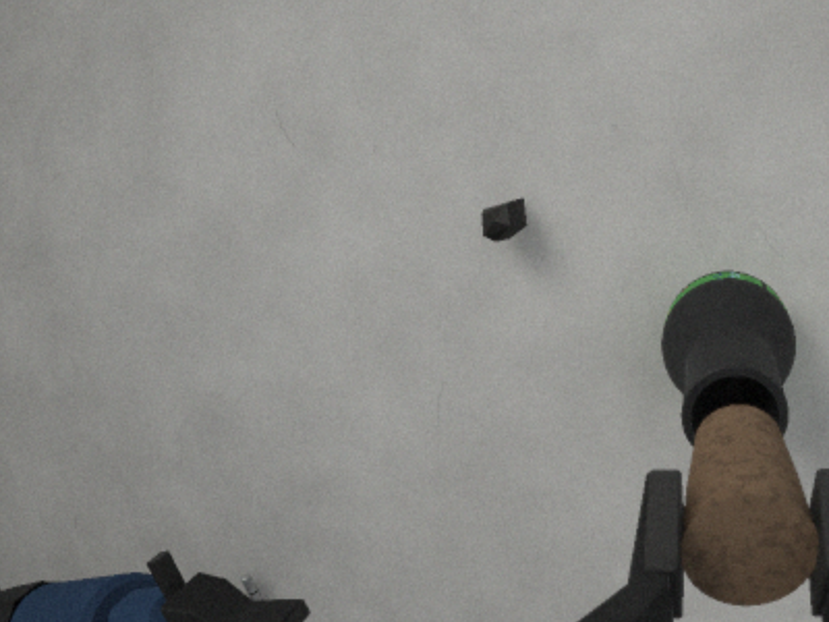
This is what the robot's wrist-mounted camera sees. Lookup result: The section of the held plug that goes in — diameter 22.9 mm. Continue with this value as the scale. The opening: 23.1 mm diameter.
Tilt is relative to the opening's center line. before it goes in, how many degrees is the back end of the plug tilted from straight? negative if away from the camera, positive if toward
-3°

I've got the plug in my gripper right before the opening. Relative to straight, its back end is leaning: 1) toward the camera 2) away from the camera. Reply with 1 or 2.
2

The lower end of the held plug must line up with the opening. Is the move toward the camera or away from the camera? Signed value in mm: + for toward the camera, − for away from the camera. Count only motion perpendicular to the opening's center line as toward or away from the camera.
-3.5

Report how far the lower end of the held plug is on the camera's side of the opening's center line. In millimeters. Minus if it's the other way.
3.5
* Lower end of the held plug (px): [738, 445]
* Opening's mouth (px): [735, 417]
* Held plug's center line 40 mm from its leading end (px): [749, 546]
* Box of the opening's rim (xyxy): [691, 376, 778, 457]
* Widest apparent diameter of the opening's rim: 88 px
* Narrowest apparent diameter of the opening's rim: 81 px
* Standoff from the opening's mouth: 26.3 mm
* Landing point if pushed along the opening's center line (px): [734, 405]
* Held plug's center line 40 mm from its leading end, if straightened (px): [746, 535]
